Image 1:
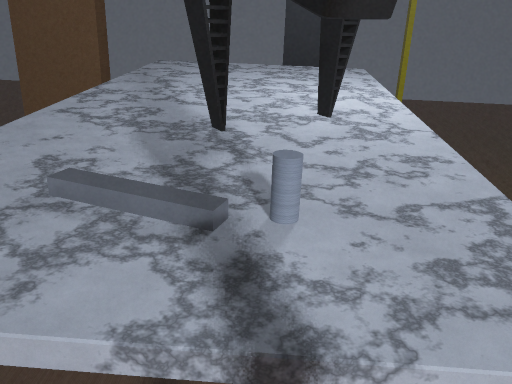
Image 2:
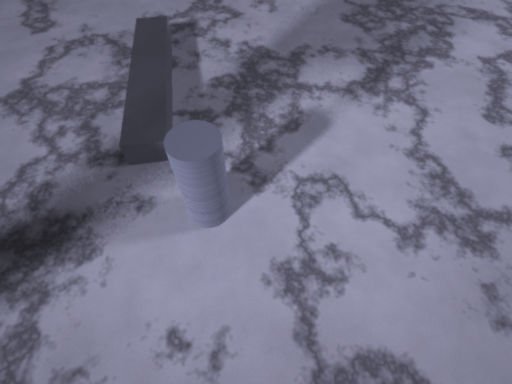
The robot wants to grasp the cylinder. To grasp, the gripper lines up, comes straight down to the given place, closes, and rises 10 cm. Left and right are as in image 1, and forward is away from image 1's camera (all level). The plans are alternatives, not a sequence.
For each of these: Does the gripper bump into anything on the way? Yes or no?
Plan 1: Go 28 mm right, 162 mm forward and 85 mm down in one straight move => No
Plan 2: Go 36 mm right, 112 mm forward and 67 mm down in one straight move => No
